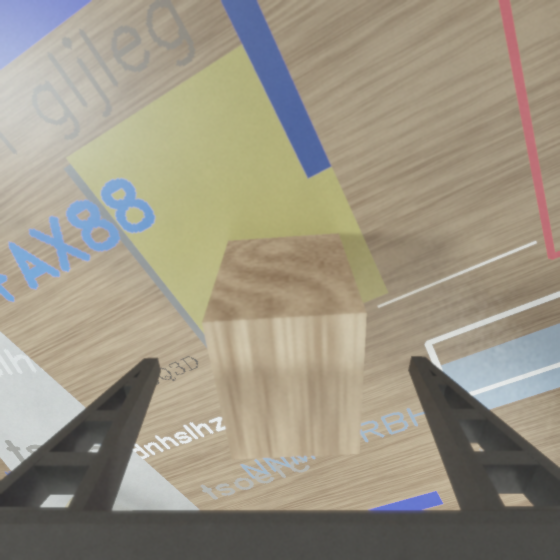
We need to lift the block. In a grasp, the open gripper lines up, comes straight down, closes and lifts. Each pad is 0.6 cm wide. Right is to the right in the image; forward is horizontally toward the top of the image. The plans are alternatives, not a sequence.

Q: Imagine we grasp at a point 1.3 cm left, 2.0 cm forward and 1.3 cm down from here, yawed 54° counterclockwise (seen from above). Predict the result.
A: It slips out as the fingers close.

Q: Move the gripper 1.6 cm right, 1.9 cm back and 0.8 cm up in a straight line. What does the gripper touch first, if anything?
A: Nothing

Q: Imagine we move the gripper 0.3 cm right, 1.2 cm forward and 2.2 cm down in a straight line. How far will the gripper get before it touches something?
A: All the way

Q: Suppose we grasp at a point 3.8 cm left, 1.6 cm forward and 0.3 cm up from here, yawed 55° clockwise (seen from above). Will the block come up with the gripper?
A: No.

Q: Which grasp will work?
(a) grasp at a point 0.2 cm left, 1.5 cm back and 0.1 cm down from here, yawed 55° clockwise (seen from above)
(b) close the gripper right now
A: (b)

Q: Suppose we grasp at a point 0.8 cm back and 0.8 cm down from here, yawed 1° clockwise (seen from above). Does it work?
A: Yes.

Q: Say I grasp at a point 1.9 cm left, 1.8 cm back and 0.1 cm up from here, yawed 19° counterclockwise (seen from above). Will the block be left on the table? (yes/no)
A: yes

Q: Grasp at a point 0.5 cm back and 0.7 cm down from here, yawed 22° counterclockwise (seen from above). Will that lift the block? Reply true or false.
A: true

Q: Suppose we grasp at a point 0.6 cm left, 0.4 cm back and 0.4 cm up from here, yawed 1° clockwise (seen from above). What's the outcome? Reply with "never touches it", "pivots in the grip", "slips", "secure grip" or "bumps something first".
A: secure grip
